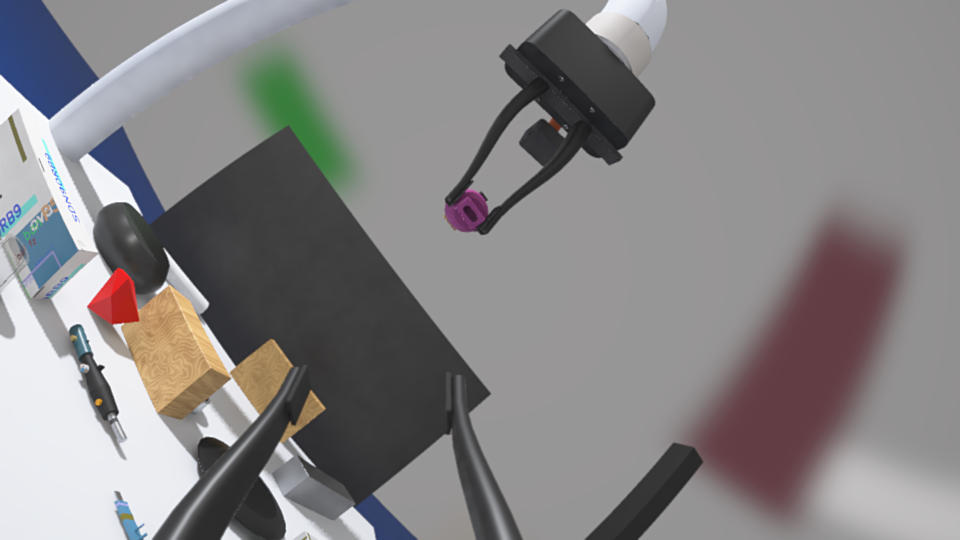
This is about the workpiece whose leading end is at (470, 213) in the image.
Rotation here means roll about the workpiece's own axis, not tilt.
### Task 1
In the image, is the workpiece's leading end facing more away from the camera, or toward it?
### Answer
toward
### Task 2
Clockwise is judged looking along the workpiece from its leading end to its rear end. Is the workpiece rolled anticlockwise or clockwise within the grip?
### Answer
clockwise
